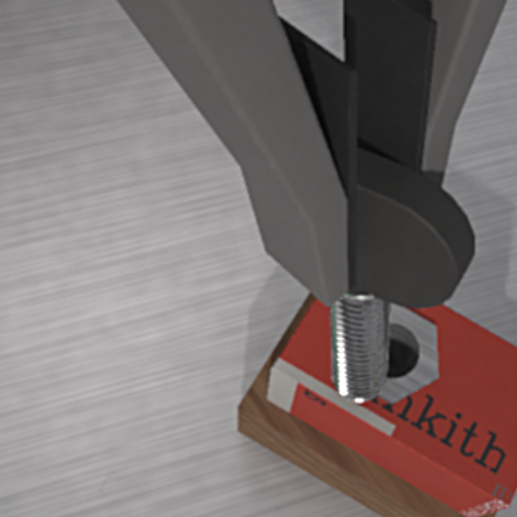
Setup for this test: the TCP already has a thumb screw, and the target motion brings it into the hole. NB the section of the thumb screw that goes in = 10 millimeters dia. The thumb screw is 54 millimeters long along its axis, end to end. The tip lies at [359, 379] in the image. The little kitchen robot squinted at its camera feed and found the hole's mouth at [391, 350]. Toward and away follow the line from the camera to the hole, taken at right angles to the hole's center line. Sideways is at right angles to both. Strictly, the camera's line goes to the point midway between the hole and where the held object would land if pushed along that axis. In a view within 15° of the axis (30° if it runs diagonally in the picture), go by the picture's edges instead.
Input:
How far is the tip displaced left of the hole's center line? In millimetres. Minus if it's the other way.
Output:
2.3

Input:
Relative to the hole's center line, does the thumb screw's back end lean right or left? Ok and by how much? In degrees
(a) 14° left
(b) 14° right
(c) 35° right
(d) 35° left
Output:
a

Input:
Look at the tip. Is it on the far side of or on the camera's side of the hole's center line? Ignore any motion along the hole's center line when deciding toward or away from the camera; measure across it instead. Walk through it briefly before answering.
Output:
Tip at [359, 379], hole at [391, 350]
Gap along the axis ≈ 1.5 mm
Pushed straight in, it lands at [358, 381]
Its miss has a component of 43.7 px towards the camera
Scale that way ≈ 5.11 px/mm
Offset = 43.7 / 5.11 = 8.6 mm
Answer: camera's side

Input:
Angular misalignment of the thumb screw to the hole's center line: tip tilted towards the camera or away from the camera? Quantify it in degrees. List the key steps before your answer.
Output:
Tip at [359, 379]
50 mm back along its center line: [362, 190]
If it were straight, that would be at [415, 281]
The difference has a component of 58.2 px away from the camera
At about 7.13 px/mm, that's 58.2 / 7.13 = 8.2 mm
Its back end leans asin(8.2 / 50) = 9° that way, so its tip points towards the camera
Answer: 9° towards

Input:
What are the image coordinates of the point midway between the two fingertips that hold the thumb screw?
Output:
[349, 238]

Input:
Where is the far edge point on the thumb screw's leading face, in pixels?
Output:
[372, 360]

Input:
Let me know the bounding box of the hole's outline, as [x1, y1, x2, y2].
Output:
[362, 322, 419, 378]

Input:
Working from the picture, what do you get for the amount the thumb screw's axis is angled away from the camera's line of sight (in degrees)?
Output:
30

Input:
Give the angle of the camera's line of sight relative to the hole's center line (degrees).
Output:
19

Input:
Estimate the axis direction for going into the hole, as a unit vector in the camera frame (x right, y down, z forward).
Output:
[-0.13, 0.29, 0.95]

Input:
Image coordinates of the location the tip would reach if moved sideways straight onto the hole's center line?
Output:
[392, 348]
